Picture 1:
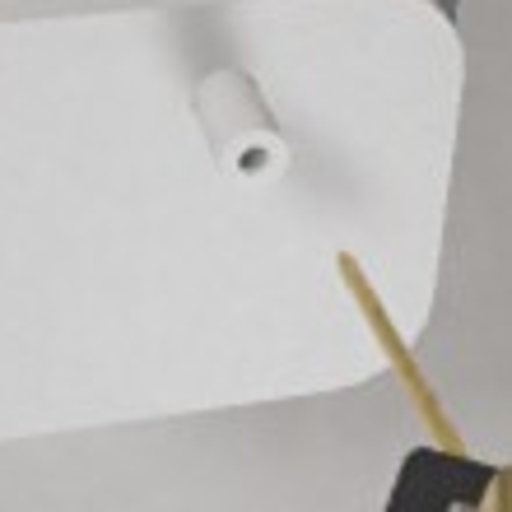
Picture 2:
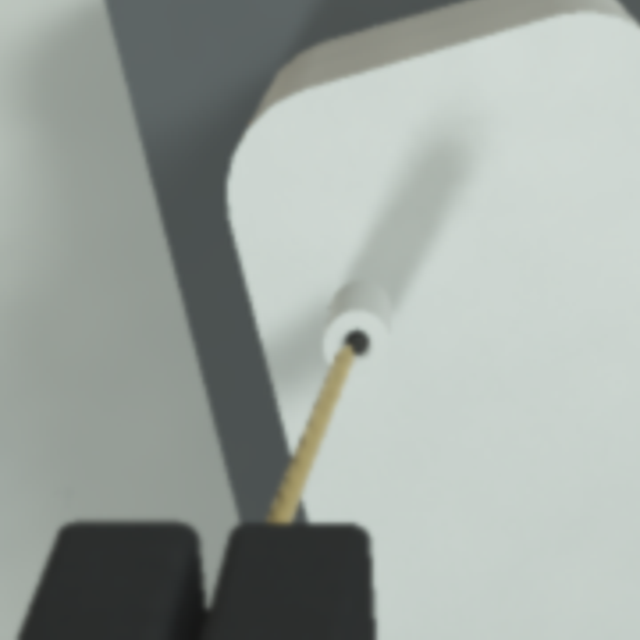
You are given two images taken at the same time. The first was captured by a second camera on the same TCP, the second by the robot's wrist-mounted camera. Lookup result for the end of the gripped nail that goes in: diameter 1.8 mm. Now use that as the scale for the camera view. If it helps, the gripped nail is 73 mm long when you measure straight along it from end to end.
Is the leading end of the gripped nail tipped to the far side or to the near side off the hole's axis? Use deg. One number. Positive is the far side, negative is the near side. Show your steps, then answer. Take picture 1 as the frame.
If it were straight, the gripped nail would be seen about 42° from end-on
It's seen about 34° from end-on
Its back end leans 42 - 34 = 8° to the near side, so its leading end points to the far side
Answer: 8

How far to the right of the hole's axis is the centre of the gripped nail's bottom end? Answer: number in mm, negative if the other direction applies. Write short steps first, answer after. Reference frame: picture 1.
Leading end at (339, 250), hole at (254, 160)
Gap along the axis ≈ 13.4 mm
Pushed straight in, it lands at (295, 164)
Its miss has a component of 35.0 px right
Scale that way ≈ 10.78 px/mm
Offset = 35.0 / 10.78 = 3.2 mm
Answer: 3.2

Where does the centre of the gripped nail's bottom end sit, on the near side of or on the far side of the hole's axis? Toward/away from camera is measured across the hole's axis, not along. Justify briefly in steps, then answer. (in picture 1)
Picture 1: leading end at (339, 250), hole at (254, 160)
Picture 2: leading end at (349, 346), hole at (356, 344)
Let g be the gap along the axis, d the offset away from picture 1's camera, and s the offset to the right in picture 1
s ≈ 3.3 mm
In picture 1 it looks 10.2 mm out along the axis: 0.62 g + 0.79 d - 0.01 s = 10.2
In picture 2 it looks 0.2 mm out along the axis: 0.3 g - 0.69 d - 0.66 s = 0.2
Solving: g = 13.4 mm, d = 2.4 mm
Answer: far side
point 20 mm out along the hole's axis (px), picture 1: (318, 293)
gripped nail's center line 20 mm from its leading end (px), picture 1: (409, 374)
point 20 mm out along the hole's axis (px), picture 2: (347, 416)
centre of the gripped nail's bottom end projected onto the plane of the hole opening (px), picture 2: (355, 303)
